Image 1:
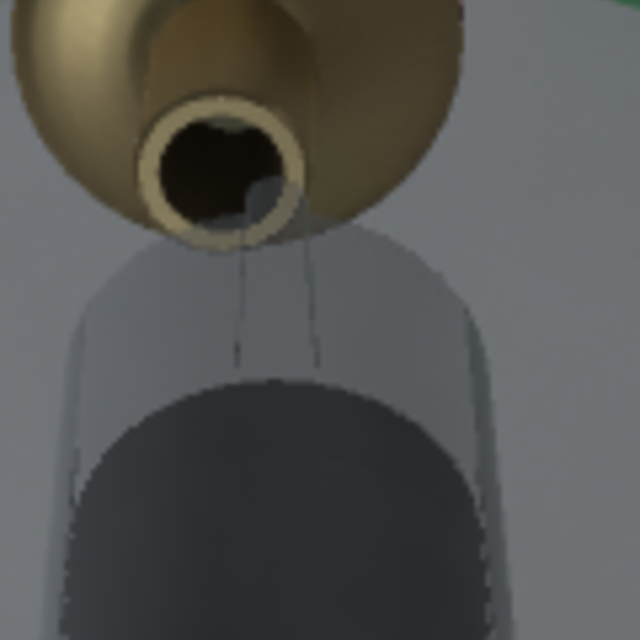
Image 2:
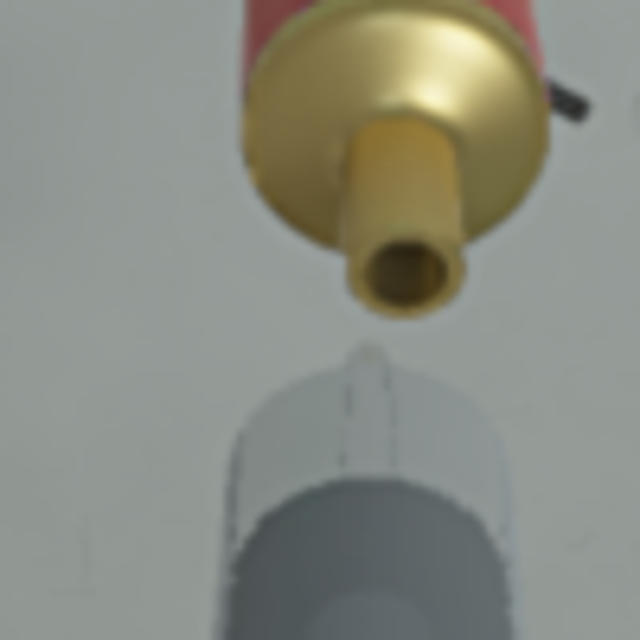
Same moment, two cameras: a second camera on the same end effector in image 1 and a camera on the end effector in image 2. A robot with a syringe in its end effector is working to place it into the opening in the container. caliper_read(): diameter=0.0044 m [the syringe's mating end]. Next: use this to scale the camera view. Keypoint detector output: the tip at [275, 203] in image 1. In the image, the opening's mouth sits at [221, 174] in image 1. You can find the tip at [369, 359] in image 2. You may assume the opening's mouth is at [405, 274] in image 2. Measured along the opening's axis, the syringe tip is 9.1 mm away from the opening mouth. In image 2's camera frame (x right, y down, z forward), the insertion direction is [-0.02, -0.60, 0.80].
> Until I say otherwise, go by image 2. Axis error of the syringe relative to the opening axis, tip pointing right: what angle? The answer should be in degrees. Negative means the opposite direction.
1
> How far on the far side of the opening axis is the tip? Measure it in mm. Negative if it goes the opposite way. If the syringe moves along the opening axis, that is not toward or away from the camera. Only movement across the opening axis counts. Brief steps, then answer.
Image 2: tip at [369, 359], opening at [405, 274]
Image 1: tip at [275, 203], opening at [221, 174]
Let g be the gap along the axis, d the offset away from image 2's camera, and s the offset to the right in image 2
s ≈ -3.6 mm
In image 2 it looks 6.9 mm out along the axis: 0.59 g + 0.8 d + 0.01 s = 6.9
In image 1 it looks 1.3 mm out along the axis: 0.39 g - 0.91 d + 0.15 s = 1.3
Solving: g = 9.2 mm, d = 1.9 mm
Answer: 1.9
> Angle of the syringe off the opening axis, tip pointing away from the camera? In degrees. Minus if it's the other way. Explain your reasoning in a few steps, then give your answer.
If it were straight, the syringe would be seen about 39° from end-on
It's seen about 31° from end-on
Its rear end leans 39 - 31 = 8° towards the camera, so its tip points away from the camera
Answer: 8
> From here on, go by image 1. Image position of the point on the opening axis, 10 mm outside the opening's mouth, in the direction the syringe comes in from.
[214, 243]
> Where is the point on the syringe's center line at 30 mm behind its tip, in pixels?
[276, 519]
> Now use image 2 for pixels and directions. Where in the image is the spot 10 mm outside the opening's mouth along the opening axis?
[411, 345]
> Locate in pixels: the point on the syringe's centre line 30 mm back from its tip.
[369, 570]
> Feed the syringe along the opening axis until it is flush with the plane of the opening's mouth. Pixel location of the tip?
[366, 294]
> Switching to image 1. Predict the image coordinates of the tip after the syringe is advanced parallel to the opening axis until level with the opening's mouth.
[280, 141]
